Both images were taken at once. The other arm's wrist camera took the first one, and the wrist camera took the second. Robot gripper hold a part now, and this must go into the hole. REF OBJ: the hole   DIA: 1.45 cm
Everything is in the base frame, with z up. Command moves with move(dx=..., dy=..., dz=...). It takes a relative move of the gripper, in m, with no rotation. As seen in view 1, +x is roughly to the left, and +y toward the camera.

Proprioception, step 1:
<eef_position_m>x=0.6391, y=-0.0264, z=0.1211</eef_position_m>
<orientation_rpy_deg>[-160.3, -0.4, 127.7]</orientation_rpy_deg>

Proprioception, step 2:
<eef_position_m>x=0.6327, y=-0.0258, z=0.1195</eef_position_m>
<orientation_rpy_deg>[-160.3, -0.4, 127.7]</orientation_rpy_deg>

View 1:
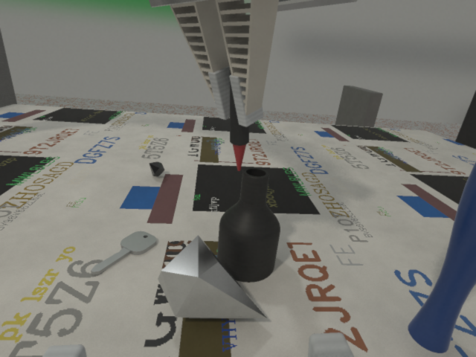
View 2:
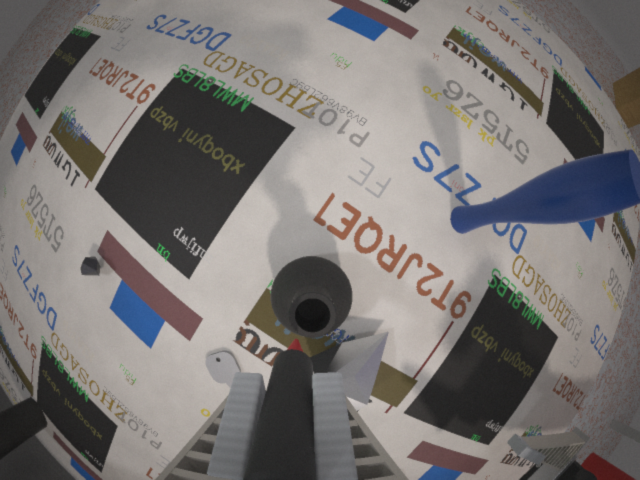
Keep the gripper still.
move(dx=0.0000, dy=0.0000, dz=0.0000)
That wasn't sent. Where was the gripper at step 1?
x=0.6391, y=-0.0264, z=0.1211
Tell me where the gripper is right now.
x=0.6327, y=-0.0258, z=0.1195
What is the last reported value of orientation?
[-160.3, -0.4, 127.7]
